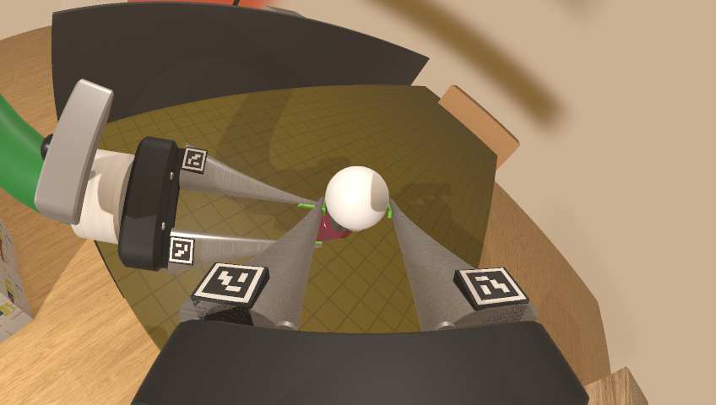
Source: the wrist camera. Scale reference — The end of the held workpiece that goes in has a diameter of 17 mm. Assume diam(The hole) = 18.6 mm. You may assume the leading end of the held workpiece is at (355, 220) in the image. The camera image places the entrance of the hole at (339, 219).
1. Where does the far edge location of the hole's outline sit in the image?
(348, 216)
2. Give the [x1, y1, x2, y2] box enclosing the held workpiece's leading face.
[344, 210, 366, 231]
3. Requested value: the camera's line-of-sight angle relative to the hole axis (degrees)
35°
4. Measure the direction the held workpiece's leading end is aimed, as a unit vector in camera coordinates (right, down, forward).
[-0.04, 0.41, 0.91]
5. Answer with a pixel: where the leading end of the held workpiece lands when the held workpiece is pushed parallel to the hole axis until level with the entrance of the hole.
(343, 224)
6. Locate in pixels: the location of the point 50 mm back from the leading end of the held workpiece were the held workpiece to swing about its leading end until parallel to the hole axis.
(406, 203)
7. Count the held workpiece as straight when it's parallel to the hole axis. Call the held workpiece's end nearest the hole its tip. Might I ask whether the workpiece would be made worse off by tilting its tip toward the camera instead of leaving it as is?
No
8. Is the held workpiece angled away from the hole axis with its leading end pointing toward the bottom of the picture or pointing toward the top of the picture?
Down
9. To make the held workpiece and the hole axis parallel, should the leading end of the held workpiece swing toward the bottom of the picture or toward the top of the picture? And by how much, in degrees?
Up, 19°
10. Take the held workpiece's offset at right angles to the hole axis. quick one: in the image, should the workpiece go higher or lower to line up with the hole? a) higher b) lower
a
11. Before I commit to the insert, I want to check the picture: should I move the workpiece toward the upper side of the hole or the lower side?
Move it toward the upper side in the picture.
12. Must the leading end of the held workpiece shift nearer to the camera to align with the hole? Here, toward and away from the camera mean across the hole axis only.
Yes
